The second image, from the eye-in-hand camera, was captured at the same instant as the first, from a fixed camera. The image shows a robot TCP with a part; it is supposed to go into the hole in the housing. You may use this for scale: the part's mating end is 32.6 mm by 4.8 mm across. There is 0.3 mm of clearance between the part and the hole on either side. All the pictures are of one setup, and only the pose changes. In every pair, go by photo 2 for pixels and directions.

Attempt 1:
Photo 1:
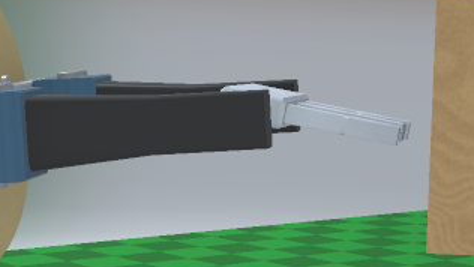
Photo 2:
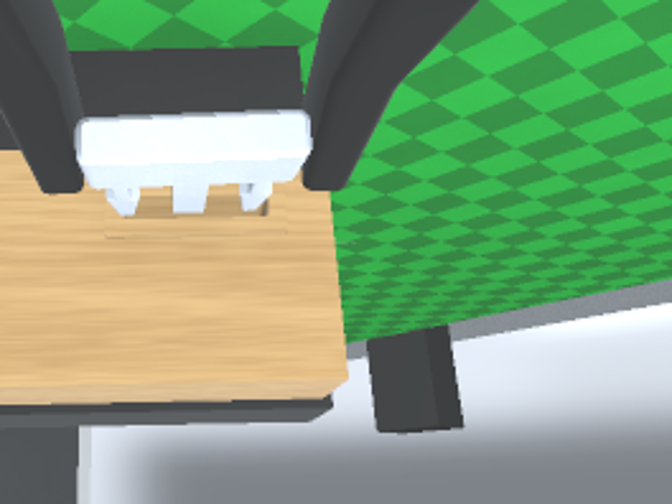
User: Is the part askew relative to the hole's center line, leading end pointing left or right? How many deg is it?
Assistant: 1 deg left
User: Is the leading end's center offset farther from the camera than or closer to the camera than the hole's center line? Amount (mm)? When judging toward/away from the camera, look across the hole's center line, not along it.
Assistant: 3 mm closer
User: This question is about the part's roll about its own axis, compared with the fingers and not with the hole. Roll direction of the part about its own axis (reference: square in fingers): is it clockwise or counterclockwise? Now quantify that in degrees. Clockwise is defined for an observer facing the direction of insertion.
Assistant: 2 deg counterclockwise
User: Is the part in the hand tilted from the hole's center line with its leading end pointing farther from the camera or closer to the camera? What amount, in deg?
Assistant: 9 deg farther
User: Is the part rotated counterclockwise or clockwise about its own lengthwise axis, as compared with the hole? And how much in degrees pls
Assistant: 1 deg counterclockwise
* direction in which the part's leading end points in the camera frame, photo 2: [0.00, 0.22, 0.98]

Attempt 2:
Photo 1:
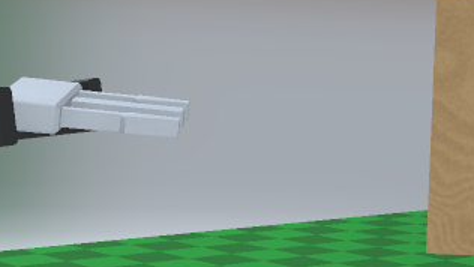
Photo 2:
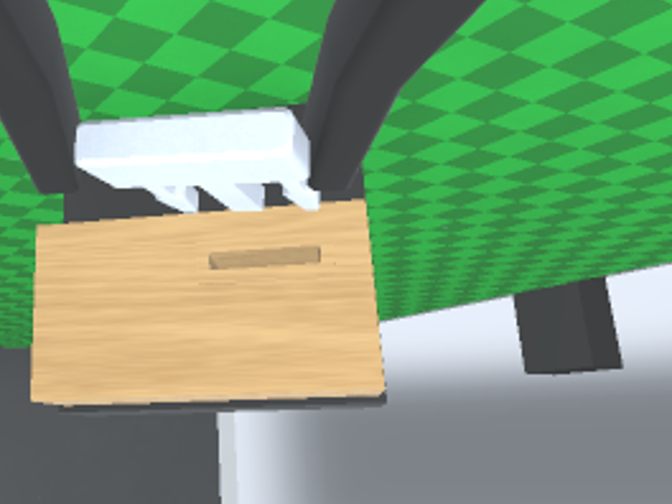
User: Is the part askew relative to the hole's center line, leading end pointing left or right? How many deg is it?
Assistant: 9 deg right
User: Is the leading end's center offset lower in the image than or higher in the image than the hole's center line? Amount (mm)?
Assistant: 4 mm lower
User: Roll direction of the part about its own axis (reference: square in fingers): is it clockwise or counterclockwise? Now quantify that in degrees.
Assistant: 4 deg clockwise
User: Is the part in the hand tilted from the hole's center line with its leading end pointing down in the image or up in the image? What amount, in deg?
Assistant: 4 deg up
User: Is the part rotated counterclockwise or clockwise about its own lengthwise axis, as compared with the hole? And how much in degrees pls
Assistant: 6 deg clockwise
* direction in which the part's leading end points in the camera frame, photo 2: [0.35, 0.21, 0.91]

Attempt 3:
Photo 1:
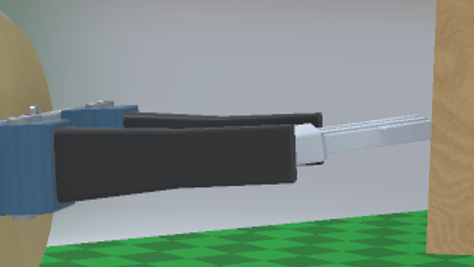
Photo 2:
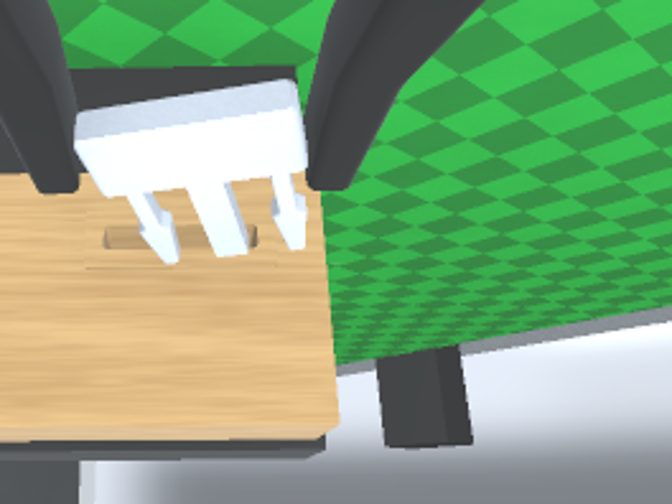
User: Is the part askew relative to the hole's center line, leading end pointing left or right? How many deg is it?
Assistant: 14 deg right
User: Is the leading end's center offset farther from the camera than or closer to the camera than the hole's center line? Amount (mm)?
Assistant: 4 mm closer
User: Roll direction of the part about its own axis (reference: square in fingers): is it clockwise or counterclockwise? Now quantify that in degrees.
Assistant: 1 deg clockwise
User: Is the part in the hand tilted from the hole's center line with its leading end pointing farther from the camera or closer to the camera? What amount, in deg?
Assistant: 9 deg closer
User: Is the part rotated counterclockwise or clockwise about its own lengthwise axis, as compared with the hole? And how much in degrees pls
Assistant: 0 deg
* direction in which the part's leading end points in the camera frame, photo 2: [0.25, 0.51, 0.82]
